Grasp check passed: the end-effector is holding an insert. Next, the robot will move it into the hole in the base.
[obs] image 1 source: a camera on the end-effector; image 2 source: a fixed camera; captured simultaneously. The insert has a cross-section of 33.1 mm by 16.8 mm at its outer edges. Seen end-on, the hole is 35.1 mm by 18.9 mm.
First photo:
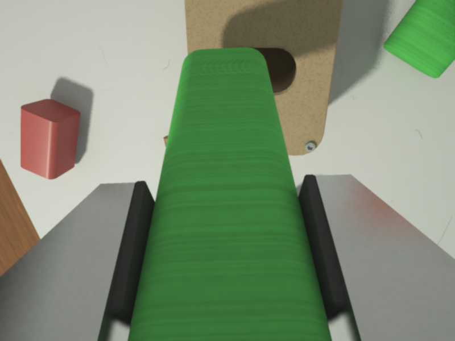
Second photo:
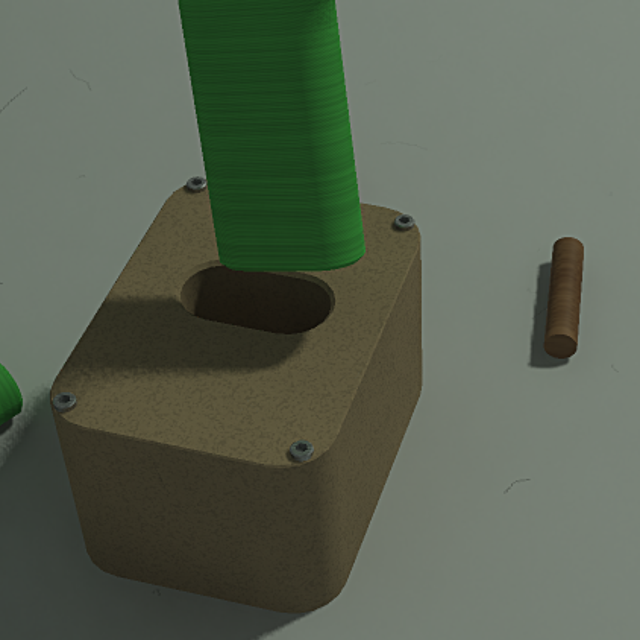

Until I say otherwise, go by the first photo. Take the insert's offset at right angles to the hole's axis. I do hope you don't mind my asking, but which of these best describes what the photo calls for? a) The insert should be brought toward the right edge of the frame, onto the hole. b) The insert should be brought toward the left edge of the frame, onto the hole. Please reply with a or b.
a
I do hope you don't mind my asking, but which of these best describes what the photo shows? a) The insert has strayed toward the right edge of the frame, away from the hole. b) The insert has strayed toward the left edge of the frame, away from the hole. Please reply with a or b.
b
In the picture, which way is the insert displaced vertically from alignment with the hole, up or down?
Up
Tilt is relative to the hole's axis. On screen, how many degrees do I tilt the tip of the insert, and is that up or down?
20°, down
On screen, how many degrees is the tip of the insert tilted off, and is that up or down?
20°, up
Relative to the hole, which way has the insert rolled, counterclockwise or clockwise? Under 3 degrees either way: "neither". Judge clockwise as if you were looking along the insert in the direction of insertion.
neither
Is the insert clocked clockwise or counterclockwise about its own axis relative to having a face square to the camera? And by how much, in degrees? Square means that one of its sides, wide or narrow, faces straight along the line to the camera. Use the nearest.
2 degrees counterclockwise
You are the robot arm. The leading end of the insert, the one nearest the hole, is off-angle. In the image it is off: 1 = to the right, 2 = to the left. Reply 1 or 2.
2
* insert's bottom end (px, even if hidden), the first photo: (224, 68)
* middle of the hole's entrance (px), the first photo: (255, 71)
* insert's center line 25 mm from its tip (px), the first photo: (224, 103)
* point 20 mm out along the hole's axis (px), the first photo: (249, 77)
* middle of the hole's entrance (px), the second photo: (255, 296)
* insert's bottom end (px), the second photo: (292, 260)
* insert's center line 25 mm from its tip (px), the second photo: (277, 148)
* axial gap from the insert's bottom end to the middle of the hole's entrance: 1.54 cm
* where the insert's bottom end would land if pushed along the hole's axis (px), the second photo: (297, 312)
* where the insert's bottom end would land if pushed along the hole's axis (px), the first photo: (231, 64)
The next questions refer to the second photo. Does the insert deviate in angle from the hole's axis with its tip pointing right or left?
right
